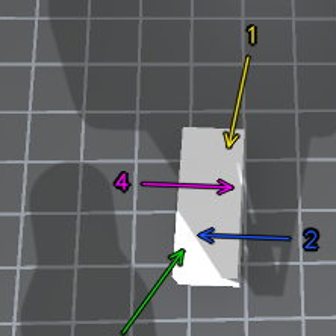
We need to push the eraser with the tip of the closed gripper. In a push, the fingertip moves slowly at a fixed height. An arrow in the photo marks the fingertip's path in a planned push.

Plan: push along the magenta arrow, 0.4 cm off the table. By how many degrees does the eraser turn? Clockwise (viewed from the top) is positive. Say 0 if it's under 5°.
21

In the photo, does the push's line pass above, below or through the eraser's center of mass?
Above it

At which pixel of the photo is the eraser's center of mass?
[211, 207]

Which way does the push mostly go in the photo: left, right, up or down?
right

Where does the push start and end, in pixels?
From [142, 183] to [231, 187]
